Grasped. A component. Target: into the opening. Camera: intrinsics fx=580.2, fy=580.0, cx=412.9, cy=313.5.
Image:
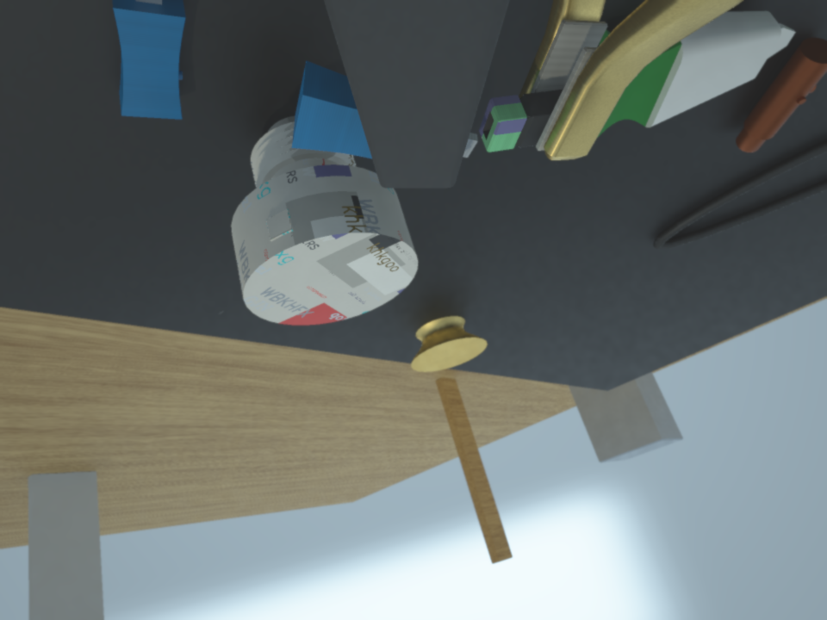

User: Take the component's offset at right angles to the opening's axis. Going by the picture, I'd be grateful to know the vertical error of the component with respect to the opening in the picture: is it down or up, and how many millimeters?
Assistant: Down, 4 mm
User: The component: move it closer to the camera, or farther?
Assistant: Closer
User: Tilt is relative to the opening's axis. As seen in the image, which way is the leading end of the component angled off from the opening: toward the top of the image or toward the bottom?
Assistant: bottom
